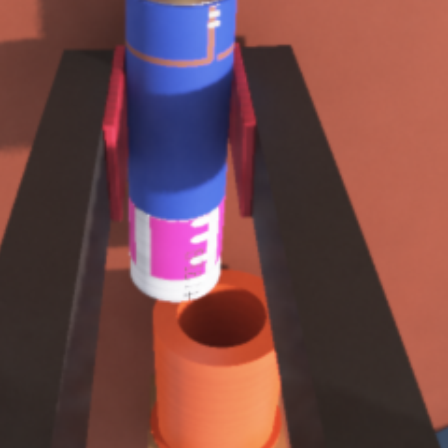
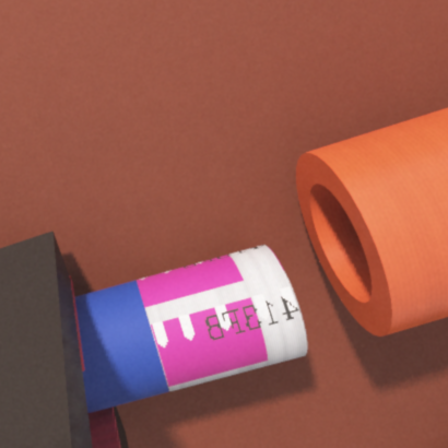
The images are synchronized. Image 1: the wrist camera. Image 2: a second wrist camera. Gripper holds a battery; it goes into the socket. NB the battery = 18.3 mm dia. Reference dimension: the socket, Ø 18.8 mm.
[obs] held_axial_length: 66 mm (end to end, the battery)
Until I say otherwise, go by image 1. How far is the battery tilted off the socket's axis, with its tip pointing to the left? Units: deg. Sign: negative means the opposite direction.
1

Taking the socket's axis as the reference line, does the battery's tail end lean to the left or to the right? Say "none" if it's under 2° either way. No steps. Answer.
none

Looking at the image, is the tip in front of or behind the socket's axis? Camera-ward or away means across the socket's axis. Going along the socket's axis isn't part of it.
Behind

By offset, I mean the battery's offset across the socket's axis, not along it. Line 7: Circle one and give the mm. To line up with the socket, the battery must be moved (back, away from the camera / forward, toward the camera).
Forward, toward the camera, 4.8 mm

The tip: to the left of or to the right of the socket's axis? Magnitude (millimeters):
Left, 9.9 mm

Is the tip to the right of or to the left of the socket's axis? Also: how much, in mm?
Left, 9.9 mm

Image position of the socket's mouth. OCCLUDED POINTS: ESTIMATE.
(221, 315)

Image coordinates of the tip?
(174, 271)

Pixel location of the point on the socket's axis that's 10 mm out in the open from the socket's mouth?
(223, 284)

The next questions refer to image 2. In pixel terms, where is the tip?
(284, 298)

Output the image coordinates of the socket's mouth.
(338, 241)

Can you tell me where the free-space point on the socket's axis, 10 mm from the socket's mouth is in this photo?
(275, 261)

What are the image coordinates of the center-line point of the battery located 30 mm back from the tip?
(109, 345)

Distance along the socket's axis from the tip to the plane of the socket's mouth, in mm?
9.0 mm

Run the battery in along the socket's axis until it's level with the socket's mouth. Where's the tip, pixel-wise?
(337, 282)

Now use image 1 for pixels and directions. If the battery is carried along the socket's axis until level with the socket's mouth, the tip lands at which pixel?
(175, 298)
